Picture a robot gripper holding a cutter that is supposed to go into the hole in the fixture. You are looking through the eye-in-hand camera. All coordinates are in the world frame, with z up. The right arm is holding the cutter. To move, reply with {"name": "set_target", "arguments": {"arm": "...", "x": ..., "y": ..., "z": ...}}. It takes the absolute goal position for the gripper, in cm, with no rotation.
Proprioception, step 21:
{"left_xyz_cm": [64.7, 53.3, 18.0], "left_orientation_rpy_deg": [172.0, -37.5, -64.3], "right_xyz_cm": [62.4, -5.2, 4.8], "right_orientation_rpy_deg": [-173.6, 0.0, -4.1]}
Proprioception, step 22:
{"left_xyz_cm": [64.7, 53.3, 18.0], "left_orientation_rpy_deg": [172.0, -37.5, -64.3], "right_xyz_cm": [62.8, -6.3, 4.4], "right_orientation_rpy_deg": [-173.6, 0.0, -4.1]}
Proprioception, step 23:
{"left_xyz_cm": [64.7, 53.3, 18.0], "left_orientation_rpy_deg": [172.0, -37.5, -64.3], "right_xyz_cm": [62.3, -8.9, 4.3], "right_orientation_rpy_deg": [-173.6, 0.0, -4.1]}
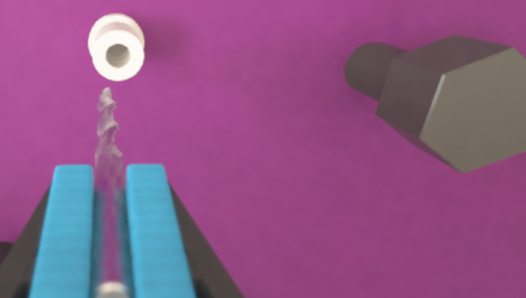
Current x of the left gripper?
64.7
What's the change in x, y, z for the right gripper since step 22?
[-0.5, -2.6, -0.1]
